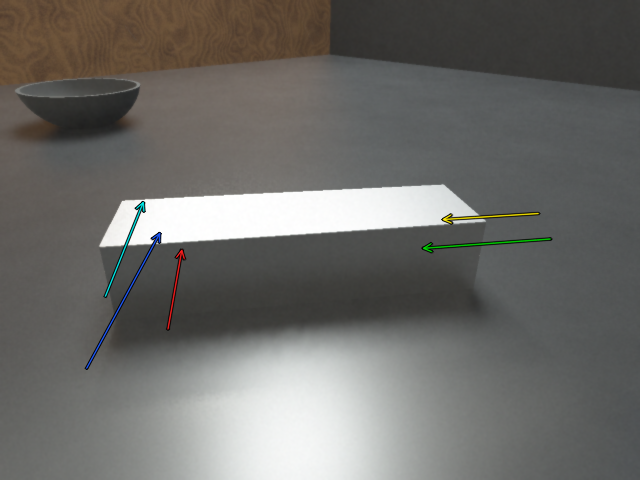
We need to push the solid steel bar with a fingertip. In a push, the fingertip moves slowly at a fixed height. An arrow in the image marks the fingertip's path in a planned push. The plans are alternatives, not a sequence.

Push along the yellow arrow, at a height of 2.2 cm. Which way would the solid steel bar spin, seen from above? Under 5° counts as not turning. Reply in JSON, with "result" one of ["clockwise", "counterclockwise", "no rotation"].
{"result": "no rotation"}

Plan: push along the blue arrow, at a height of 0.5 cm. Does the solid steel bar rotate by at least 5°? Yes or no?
Yes

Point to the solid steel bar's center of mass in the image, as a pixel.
(298, 244)

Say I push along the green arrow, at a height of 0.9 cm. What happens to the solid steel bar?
It slides along with almost no turn.
